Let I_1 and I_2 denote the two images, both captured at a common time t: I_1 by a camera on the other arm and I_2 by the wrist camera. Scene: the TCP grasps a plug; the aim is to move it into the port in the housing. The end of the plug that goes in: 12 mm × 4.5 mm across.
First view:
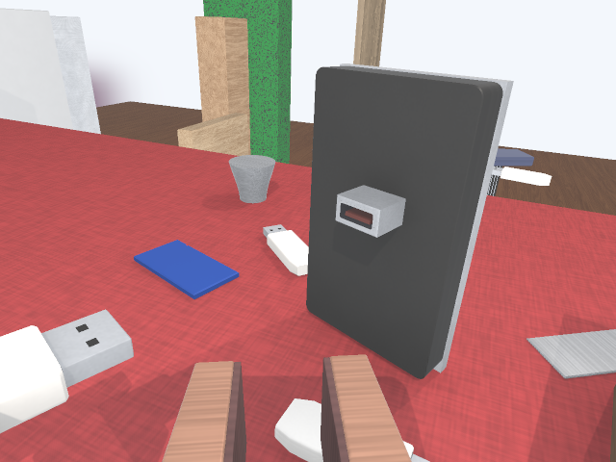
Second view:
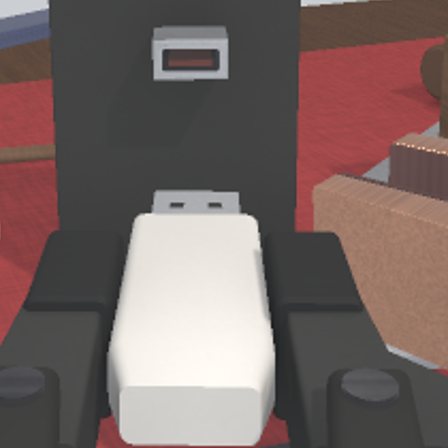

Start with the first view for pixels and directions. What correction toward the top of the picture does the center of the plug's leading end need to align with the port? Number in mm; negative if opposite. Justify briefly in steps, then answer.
Tip at (120, 331), port at (355, 215)
Gap along the axis ≈ 73.8 mm
Pushed straight in, it lands at (354, 225)
Its miss has a component of 8.3 px toward the bottom of the picture
Scale that way ≈ 3.23 px/mm
Offset = 8.3 / 3.23 = 2.6 mm
=> 2.6
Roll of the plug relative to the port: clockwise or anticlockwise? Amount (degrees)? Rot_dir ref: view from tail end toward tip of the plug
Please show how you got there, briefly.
Across its tip, its midline runs from (118, 322) to (121, 341)
Matched to the port, that would run from (118, 322) to (121, 341)
So it's rolled about 0°
=> 0°
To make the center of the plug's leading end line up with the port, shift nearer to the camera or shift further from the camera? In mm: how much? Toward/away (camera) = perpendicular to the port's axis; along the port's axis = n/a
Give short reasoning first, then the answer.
The first view: tip at (120, 331), port at (355, 215)
The second view: tip at (196, 205), port at (190, 60)
Let g be the gap along the axis, d the offset away from the first view's camera, and s the offset downward in the first view
s ≈ 2.6 mm
In the first view it looks 51.0 mm out along the axis: 0.67 g + 0.74 d - 0.01 s = 51.0
In the second view it looks -0.3 mm across the axis (right is positive): -0.82 d + 0.57 s = -0.3
Solving: g = 73.8 mm, d = 2.2 mm
=> Nearer, 2.2 mm
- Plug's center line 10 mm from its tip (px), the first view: (64, 355)
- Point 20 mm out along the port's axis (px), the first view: (311, 235)
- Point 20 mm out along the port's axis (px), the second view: (191, 84)
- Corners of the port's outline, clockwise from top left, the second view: (161, 49), (219, 48), (219, 71), (162, 71)
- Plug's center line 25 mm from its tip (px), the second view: (194, 284)
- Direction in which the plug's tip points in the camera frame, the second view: [0.03, -0.23, 0.97]
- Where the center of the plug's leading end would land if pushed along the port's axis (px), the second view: (190, 74)
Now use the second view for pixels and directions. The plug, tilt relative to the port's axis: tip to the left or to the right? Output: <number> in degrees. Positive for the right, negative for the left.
2
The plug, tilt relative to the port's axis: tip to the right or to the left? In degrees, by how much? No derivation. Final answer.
Right, 2°
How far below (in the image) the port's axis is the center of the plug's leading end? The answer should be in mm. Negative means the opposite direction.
3.3
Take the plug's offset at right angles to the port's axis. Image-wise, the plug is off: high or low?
Low
